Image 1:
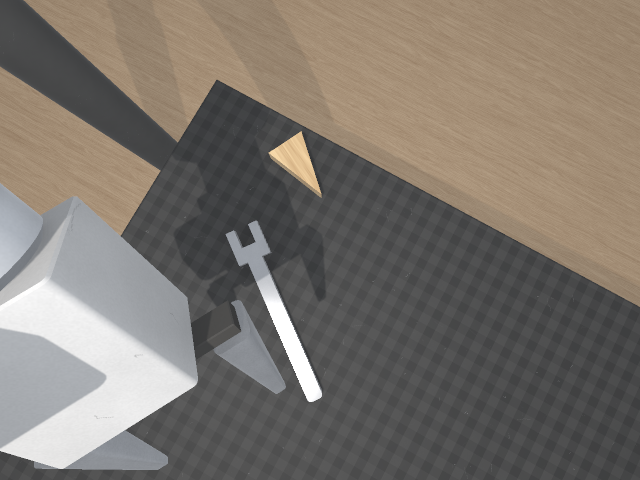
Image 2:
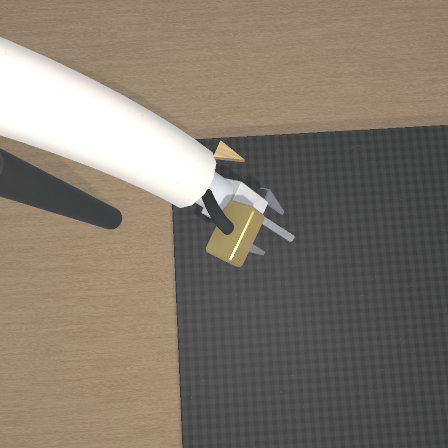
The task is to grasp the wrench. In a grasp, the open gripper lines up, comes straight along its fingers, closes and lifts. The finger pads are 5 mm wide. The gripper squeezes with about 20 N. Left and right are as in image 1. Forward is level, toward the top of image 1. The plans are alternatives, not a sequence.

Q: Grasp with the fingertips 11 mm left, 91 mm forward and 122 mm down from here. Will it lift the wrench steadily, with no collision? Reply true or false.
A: false

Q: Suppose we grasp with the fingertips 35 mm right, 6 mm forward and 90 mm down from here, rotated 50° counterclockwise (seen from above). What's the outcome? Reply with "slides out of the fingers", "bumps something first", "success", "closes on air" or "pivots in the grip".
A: closes on air

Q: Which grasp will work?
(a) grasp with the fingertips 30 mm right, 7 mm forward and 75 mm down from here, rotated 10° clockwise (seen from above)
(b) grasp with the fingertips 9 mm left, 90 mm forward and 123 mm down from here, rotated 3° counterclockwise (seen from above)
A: (b)

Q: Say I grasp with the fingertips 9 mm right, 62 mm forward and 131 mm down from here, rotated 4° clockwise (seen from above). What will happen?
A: A finger hits the table on the way in.
